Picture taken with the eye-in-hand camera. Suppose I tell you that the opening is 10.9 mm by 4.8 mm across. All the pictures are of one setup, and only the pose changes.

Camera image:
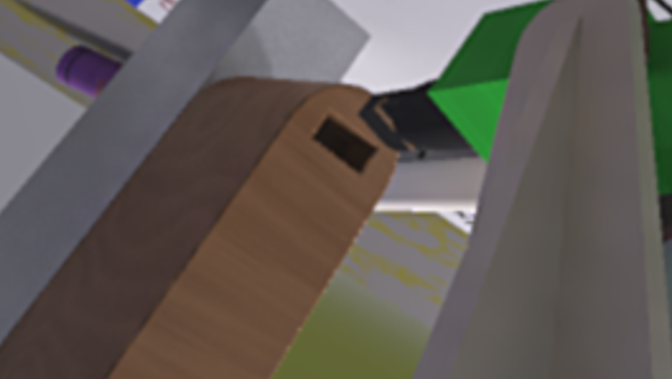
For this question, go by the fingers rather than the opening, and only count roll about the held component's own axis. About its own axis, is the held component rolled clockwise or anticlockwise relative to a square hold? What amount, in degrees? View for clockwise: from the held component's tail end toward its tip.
0°
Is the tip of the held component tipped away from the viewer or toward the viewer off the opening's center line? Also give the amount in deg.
4° toward
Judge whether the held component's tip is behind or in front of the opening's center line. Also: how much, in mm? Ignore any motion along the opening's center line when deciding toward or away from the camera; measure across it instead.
2.0 mm behind
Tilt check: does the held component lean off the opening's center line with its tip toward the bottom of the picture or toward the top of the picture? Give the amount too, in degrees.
9° down
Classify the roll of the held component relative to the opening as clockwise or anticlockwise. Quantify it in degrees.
9° clockwise
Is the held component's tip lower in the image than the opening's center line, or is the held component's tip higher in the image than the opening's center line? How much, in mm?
3.5 mm higher

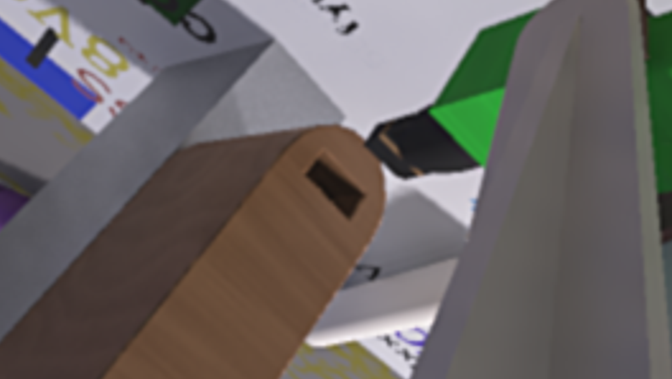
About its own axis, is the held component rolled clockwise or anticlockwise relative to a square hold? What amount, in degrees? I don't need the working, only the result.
1° anticlockwise
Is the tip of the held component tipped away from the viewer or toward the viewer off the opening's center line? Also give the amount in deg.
1° away
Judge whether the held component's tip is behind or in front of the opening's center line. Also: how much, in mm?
3.8 mm behind
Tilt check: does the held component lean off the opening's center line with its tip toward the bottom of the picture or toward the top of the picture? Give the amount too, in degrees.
5° down
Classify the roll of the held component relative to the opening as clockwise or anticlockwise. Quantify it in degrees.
1° anticlockwise
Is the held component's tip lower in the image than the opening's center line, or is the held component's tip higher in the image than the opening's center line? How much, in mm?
3.9 mm higher

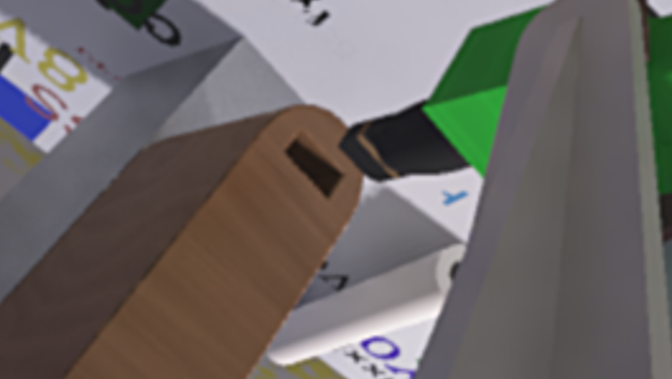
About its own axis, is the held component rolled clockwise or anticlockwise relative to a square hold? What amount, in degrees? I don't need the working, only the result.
0°
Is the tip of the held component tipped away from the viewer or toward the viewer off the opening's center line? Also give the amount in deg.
2° toward
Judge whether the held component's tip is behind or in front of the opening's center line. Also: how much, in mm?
0.2 mm in front
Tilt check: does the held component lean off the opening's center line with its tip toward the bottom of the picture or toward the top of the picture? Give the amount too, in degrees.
2° down
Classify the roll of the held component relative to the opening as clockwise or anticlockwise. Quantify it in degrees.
0°
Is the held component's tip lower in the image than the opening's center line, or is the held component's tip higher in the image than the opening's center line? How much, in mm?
0.1 mm lower

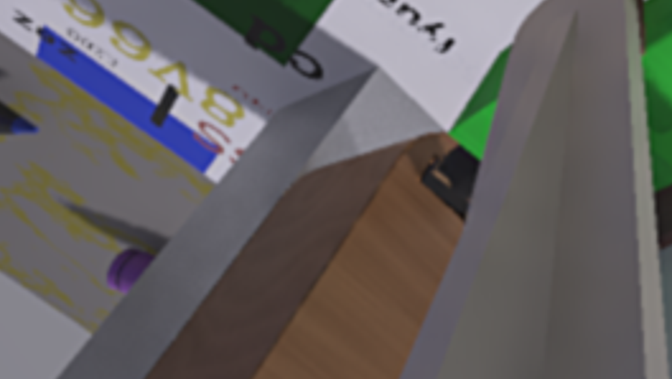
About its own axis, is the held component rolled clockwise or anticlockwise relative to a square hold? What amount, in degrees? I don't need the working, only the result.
0°
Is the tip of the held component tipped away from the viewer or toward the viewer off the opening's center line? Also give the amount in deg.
7° away
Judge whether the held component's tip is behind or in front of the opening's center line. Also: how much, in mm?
1.8 mm in front
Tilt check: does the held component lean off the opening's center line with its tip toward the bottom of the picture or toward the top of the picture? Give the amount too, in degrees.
8° down
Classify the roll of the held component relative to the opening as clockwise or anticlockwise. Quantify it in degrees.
0°
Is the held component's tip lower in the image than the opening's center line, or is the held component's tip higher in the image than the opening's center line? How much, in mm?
0.2 mm lower

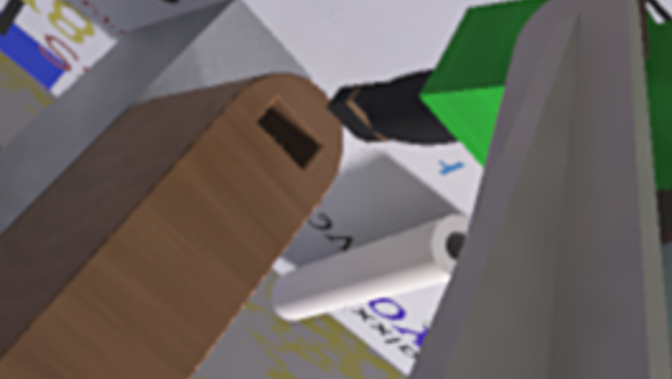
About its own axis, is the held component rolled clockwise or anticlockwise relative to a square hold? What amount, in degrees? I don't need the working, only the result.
5° anticlockwise
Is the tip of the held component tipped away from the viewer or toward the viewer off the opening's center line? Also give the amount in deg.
7° toward
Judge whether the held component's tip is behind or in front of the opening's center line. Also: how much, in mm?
4.5 mm behind
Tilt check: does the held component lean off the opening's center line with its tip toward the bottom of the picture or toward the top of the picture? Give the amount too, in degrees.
2° up
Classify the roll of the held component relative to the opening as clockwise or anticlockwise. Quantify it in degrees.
5° anticlockwise
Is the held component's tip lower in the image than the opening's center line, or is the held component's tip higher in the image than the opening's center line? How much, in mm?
1.4 mm higher

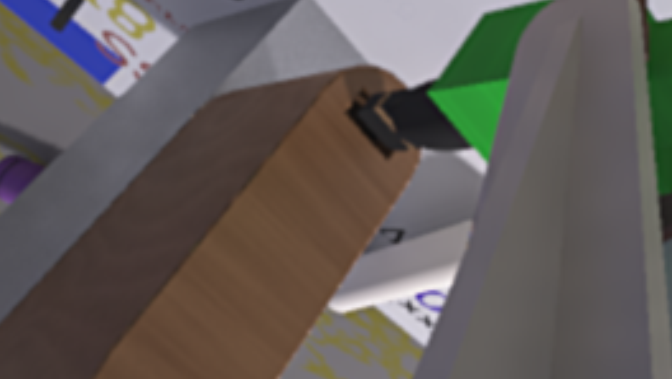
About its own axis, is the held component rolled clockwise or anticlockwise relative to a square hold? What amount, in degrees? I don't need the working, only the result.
0°
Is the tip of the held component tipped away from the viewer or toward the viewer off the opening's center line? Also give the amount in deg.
0°
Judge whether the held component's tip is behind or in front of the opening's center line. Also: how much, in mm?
0.0 mm
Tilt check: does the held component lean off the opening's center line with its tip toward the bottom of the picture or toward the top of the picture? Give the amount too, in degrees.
0°
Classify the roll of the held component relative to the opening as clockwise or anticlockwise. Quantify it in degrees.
0°
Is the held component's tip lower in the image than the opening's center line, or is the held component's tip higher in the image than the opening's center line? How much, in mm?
0.0 mm

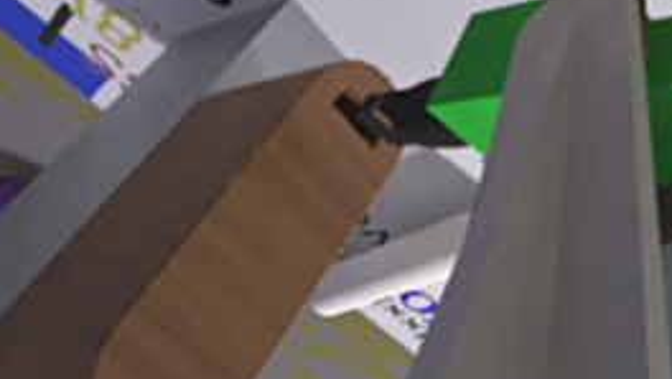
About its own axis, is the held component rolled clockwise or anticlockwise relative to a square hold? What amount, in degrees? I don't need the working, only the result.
9° anticlockwise
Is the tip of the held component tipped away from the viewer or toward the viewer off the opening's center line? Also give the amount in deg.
1° away
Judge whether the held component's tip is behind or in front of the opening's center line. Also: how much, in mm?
4.4 mm in front
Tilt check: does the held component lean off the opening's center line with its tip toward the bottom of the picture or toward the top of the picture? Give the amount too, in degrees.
2° up
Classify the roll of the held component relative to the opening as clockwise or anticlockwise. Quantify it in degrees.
9° anticlockwise
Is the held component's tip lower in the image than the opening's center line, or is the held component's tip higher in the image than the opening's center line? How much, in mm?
1.6 mm lower

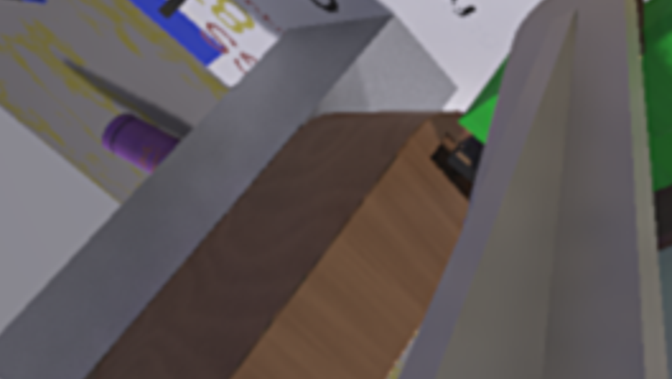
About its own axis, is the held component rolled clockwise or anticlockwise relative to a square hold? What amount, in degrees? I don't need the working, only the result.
0°
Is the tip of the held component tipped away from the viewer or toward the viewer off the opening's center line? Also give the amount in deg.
17° away
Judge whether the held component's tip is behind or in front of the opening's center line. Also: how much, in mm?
1.5 mm behind
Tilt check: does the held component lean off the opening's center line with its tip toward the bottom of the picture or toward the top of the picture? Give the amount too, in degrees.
13° down
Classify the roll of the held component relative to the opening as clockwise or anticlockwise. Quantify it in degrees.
1° clockwise
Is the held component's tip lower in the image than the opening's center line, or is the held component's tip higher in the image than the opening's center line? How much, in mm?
0.5 mm lower
